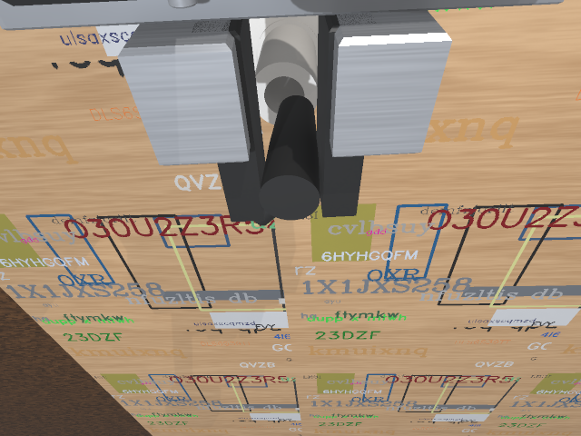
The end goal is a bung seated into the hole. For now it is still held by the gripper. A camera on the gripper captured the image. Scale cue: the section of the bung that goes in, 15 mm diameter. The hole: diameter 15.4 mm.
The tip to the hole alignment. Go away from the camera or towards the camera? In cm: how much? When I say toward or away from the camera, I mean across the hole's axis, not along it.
away, 0.18 cm

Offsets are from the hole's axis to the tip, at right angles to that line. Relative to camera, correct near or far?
Far

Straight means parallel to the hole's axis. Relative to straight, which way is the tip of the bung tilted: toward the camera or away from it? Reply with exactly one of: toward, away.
toward

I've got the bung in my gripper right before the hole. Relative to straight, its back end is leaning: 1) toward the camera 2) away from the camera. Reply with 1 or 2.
2

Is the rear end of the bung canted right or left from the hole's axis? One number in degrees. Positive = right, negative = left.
-1

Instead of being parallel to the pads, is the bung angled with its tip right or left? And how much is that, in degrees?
right, 5°

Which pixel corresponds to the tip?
(296, 111)

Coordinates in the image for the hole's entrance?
(284, 96)

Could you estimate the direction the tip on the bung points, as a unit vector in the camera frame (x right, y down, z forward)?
[0.04, -0.71, 0.70]

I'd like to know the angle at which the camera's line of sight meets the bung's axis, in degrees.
30°

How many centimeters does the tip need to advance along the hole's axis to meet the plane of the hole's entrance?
1.53 cm

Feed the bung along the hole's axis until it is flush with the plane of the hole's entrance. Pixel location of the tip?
(297, 92)
